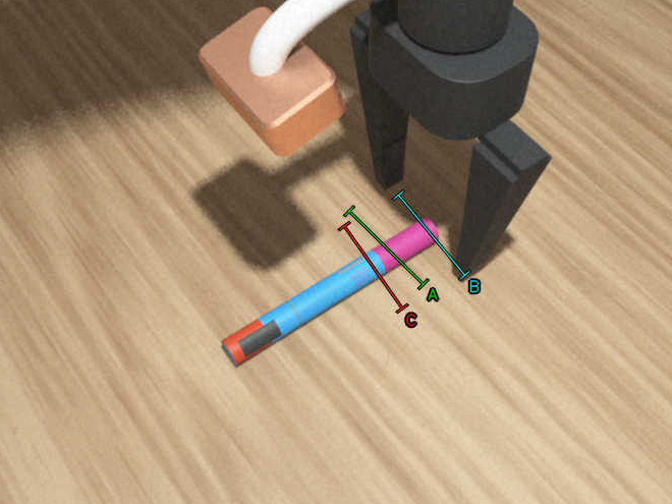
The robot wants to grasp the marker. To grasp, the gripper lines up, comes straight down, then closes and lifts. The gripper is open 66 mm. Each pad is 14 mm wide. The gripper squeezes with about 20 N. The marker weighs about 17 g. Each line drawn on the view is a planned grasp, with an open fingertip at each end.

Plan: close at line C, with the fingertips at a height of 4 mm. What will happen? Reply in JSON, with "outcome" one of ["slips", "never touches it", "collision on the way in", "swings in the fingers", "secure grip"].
{"outcome": "secure grip"}
